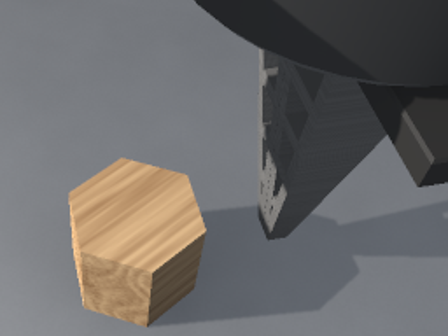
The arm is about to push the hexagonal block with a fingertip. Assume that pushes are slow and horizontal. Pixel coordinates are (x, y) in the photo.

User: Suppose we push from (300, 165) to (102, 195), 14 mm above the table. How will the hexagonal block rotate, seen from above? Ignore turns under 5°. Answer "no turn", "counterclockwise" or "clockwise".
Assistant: counterclockwise
